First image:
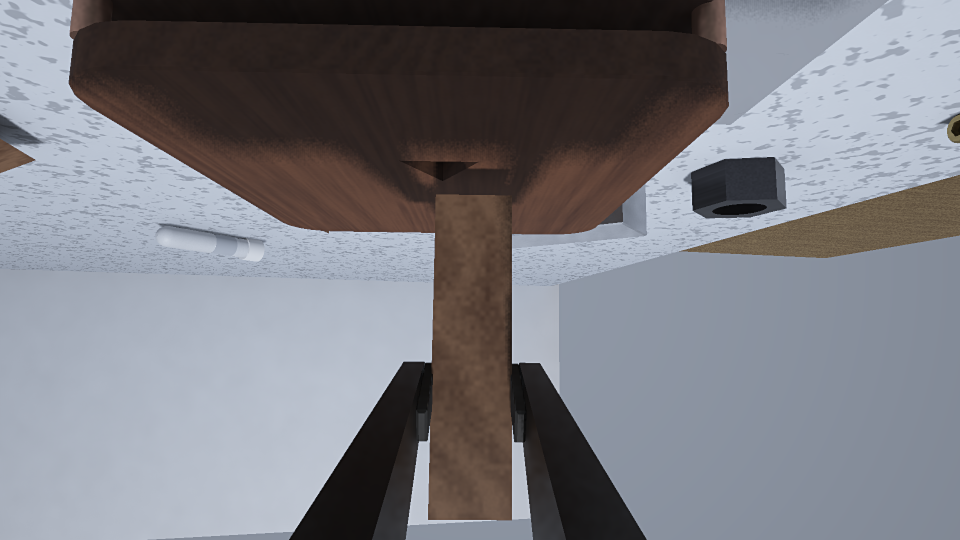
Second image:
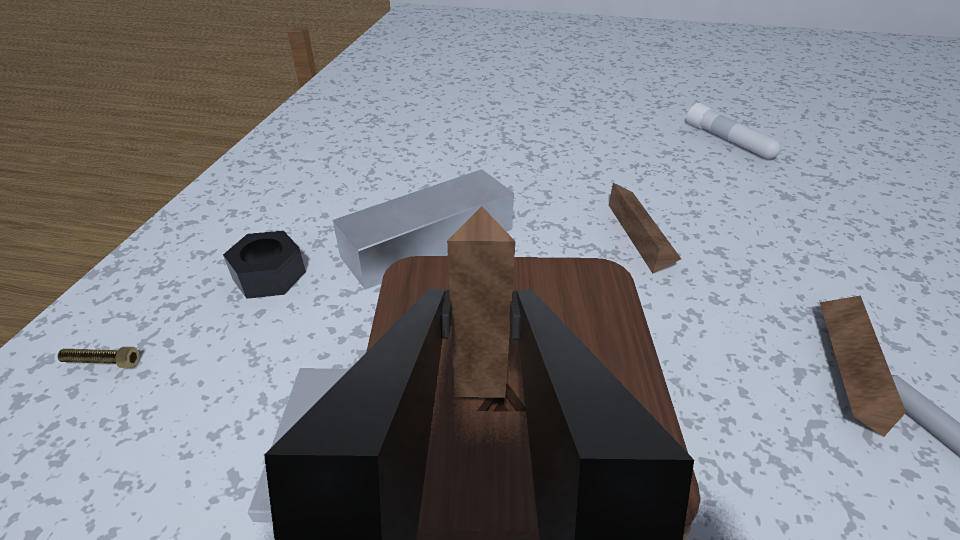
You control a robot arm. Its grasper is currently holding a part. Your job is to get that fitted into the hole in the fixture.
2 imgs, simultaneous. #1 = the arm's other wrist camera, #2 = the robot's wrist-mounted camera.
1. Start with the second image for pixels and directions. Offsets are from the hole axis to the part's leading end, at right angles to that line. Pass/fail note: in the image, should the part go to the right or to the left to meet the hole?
To the right
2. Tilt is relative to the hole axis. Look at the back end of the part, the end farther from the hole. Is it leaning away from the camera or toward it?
Toward it
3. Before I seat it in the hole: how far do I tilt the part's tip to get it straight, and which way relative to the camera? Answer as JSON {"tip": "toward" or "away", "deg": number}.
{"tip": "toward", "deg": 2}
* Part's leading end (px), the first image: (473, 201)
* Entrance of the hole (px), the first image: (440, 168)
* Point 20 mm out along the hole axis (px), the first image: (438, 255)
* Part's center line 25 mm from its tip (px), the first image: (472, 312)
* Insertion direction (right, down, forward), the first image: [0.01, -0.99, 0.12]
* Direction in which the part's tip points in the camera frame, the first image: [0.01, -0.99, 0.17]
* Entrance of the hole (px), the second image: (502, 398)
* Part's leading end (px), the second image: (480, 384)
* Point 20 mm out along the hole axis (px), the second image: (504, 360)
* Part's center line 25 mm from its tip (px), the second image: (480, 336)
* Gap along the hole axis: 0.75 cm
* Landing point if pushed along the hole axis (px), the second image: (479, 398)
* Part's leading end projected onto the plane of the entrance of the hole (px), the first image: (474, 169)
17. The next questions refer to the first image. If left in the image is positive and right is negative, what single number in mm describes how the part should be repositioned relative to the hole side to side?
+7.7 mm
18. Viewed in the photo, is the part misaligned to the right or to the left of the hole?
Right
